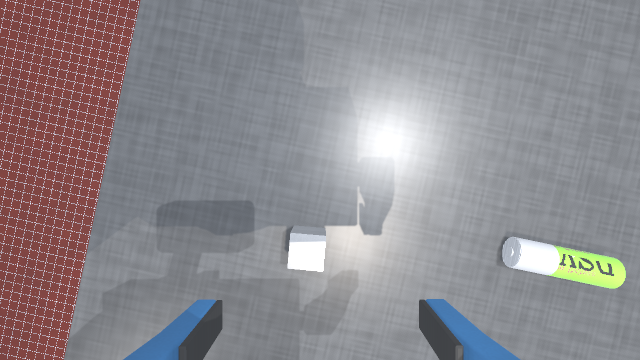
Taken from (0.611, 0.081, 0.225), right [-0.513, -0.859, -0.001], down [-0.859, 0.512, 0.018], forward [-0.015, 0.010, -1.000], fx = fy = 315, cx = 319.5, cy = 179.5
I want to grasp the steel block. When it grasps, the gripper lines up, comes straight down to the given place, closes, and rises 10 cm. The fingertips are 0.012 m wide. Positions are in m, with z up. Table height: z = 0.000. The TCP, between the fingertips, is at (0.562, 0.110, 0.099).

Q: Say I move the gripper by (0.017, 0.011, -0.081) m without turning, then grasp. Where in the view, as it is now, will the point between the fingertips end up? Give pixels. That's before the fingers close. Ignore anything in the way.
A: (292, 245)

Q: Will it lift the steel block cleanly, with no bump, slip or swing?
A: Yes.
